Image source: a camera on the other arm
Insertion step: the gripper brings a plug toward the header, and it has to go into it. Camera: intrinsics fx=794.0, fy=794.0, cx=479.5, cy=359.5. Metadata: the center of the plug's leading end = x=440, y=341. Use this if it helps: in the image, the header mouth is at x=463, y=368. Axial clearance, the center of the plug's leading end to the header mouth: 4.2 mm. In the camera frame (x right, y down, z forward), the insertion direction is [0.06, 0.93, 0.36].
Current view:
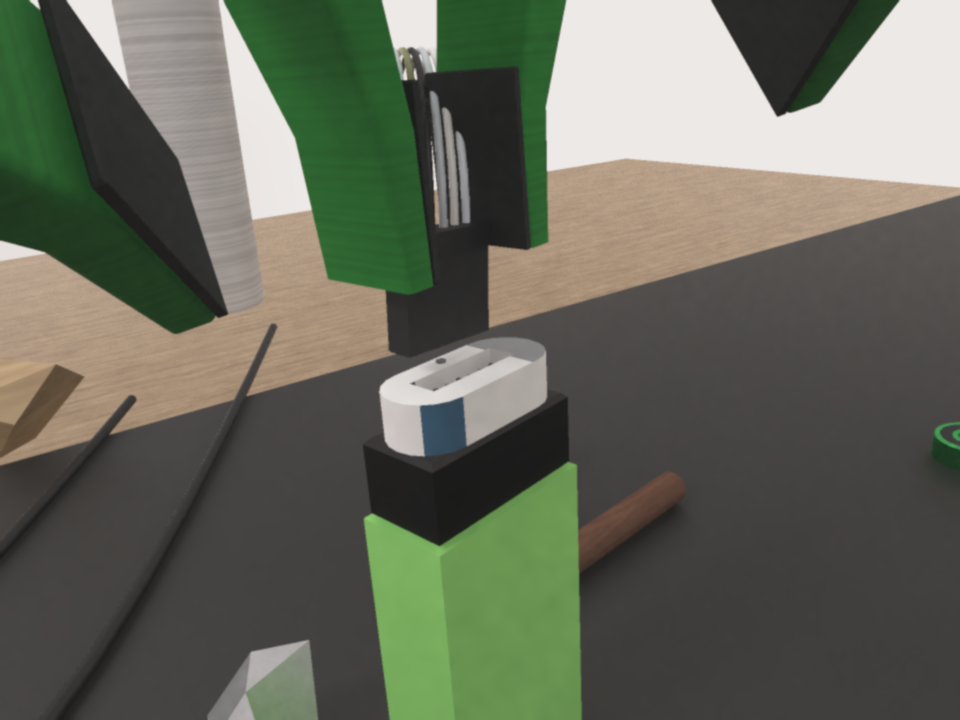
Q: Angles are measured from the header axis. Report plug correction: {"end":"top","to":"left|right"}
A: {"end":"top","to":"left"}
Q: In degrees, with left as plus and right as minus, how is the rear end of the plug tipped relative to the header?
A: -3°
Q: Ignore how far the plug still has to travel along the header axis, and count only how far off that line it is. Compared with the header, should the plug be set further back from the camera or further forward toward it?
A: Further forward
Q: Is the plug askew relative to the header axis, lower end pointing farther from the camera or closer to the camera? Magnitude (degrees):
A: Closer, 1 deg
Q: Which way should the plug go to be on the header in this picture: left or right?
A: right
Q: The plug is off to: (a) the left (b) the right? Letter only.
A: a
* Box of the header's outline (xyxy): [409, 348, 514, 391]
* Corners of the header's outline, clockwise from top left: x=409, y=383, x=490, y=348, x=514, y=354, x=433, y=391
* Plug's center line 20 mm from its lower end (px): x=437, y=235
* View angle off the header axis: 69 deg
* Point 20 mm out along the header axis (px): x=456, y=262
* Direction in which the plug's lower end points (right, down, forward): [0.01, 0.94, 0.34]
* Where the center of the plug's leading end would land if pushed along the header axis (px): x=442, y=362
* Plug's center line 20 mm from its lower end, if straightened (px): x=432, y=235
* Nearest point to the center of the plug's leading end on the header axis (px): x=462, y=347
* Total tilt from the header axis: 3 deg
